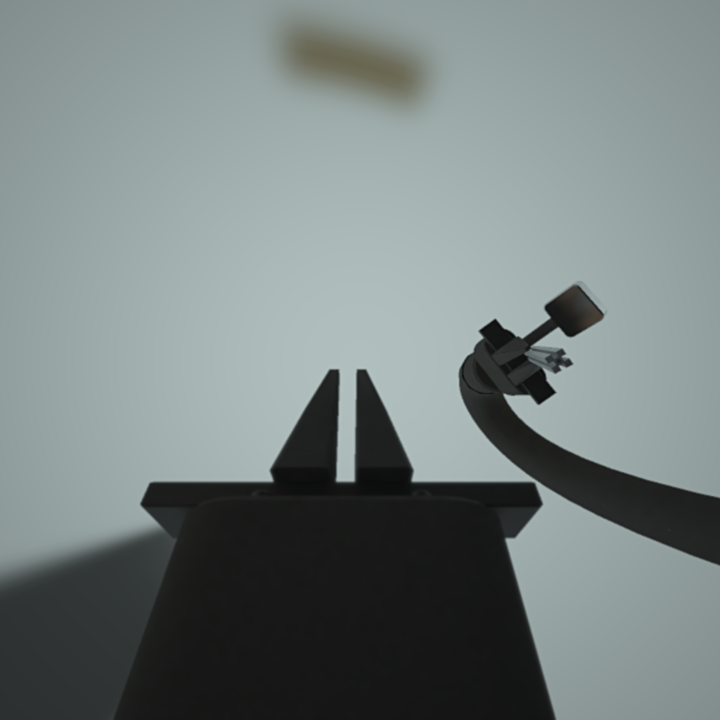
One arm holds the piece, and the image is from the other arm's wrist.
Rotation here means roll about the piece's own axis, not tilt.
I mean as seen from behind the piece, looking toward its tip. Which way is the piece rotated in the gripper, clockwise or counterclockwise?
Counterclockwise
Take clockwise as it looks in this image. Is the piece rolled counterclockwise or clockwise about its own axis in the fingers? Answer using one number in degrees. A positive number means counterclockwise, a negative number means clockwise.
-5
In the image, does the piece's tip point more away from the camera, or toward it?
Toward
